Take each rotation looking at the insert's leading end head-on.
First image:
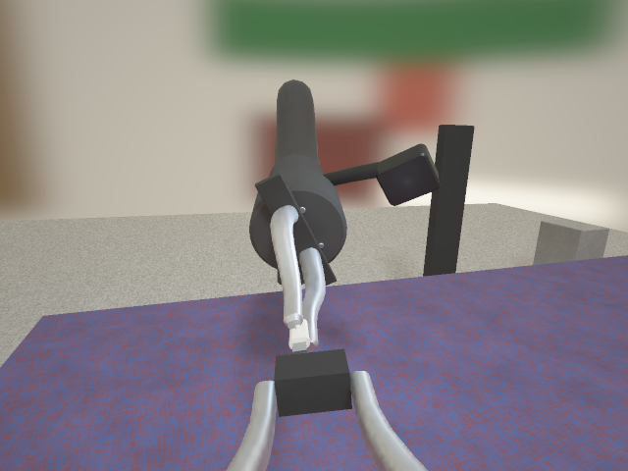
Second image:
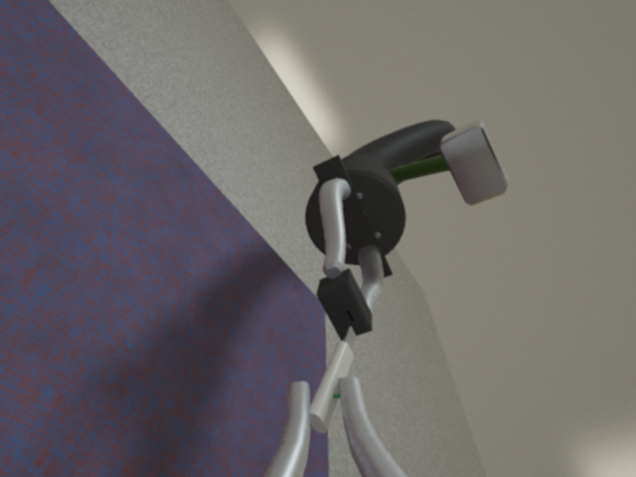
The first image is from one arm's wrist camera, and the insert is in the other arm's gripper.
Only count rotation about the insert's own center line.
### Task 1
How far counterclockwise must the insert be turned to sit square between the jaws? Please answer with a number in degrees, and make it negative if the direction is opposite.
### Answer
21

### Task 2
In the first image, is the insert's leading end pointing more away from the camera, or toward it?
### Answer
toward

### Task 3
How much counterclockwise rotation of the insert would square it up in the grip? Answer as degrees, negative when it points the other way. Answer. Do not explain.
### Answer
21
